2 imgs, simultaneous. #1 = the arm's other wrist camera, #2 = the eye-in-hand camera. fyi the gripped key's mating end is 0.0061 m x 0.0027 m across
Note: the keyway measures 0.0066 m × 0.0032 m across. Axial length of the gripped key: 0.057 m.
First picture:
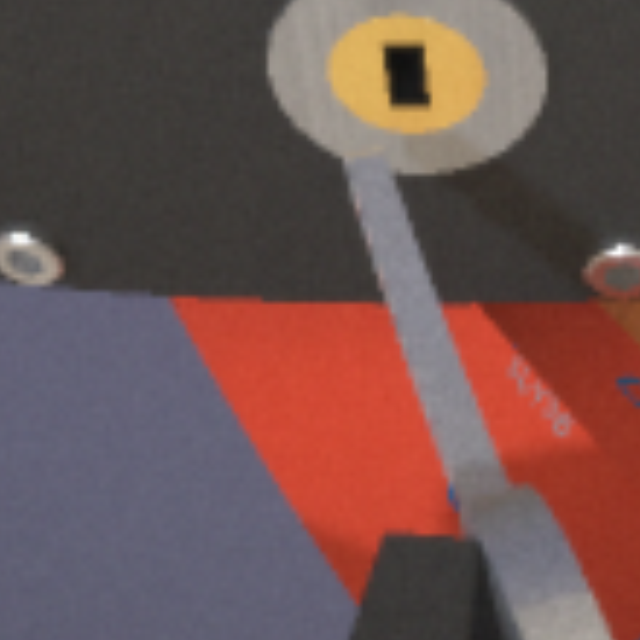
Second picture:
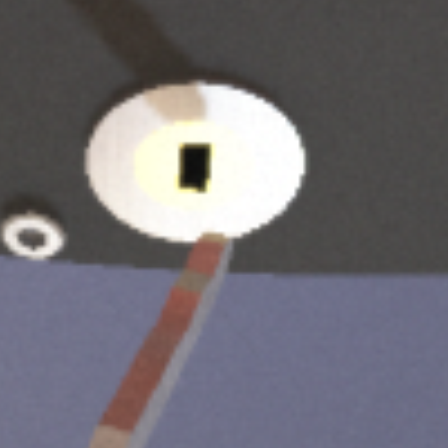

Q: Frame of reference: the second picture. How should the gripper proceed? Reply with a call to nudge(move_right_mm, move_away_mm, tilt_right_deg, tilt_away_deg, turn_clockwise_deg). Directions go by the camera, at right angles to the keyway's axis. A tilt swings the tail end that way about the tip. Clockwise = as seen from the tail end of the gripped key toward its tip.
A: nudge(-2.6, -0.5, 17, 2, 1)
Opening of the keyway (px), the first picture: x=406, y=75
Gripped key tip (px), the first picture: x=362, y=158
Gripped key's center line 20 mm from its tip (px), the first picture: x=433, y=366
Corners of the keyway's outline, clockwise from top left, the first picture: x=381, y=43, x=423, y=43, x=430, y=107, x=390, y=107
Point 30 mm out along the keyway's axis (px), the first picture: x=381, y=379
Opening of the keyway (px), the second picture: x=194, y=167
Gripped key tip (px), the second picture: x=219, y=239
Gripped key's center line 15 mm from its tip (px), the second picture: x=164, y=351
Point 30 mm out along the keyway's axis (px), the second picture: x=182, y=405
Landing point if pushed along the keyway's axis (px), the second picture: x=220, y=171
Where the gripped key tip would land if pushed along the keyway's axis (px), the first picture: x=372, y=72
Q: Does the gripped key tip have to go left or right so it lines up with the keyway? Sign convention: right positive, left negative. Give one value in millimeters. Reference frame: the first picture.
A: 2.6
